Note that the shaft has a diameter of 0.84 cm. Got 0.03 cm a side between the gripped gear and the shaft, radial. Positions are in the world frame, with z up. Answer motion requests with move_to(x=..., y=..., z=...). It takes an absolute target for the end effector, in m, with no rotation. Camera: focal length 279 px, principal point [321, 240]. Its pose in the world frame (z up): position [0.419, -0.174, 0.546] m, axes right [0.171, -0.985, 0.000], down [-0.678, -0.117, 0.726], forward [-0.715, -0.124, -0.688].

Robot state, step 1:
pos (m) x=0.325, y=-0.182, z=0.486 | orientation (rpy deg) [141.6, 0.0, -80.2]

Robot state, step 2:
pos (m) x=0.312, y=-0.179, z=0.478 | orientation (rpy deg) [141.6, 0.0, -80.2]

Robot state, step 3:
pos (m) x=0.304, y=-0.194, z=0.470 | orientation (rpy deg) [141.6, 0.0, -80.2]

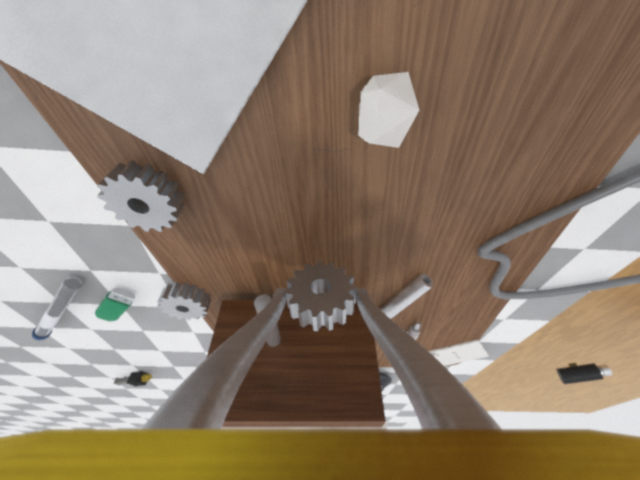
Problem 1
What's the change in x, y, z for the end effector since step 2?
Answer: x=-0.008, y=-0.015, z=-0.008

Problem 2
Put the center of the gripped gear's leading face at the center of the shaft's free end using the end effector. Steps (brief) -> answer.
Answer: Now at x=0.304, y=-0.194, z=0.470
Move by x=-0.007, y=0.028, z=-0.001
x: 0.304 - 0.007 = 0.297
y: -0.194 + 0.028 = -0.166
z: 0.470 - 0.001 = 0.469
Final answer: move_to(x=0.297, y=-0.166, z=0.469)

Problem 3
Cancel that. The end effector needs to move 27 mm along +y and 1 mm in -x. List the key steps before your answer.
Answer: Now at x=0.304, y=-0.194, z=0.470
Move by x=-0.001, y=0.027, z=0.000
x: 0.304 - 0.001 = 0.303
y: -0.194 + 0.027 = -0.167
z: 0.470 + 0.000 = 0.470
Final answer: move_to(x=0.303, y=-0.167, z=0.470)
